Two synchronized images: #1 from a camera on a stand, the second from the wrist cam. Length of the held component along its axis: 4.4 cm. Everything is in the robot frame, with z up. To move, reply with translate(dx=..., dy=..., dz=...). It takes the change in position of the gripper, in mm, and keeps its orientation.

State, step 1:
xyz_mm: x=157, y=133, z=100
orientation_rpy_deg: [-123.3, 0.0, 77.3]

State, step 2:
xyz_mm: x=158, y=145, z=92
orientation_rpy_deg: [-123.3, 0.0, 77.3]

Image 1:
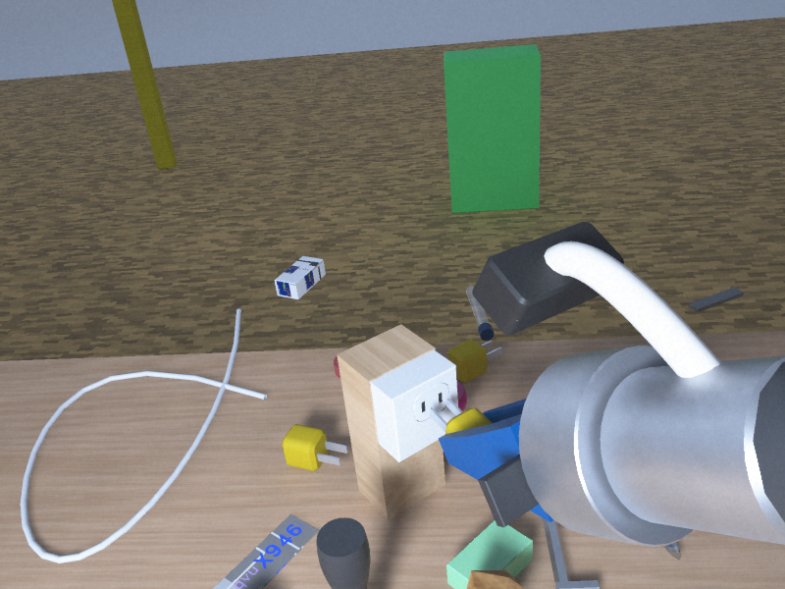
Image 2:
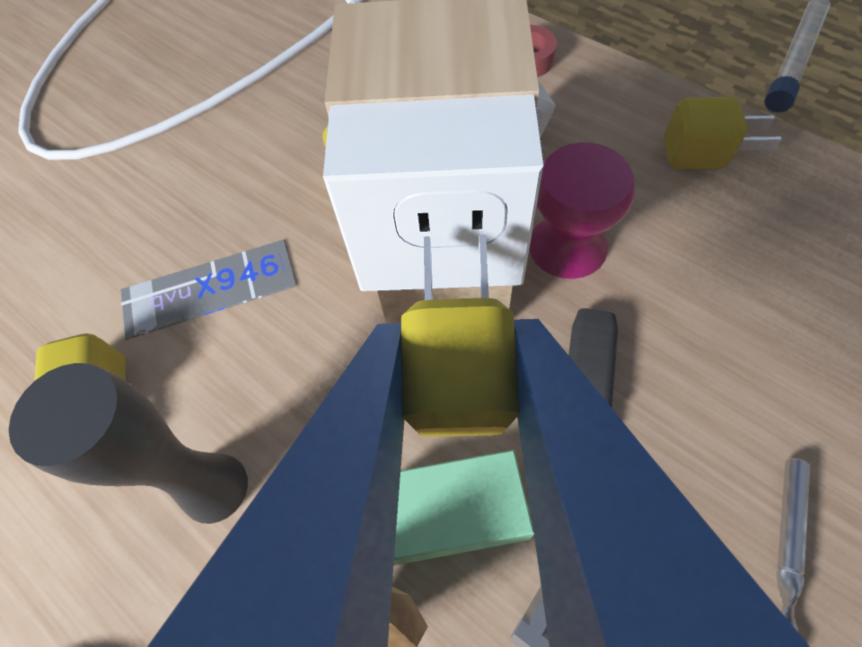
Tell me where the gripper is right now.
x=158, y=145, z=92
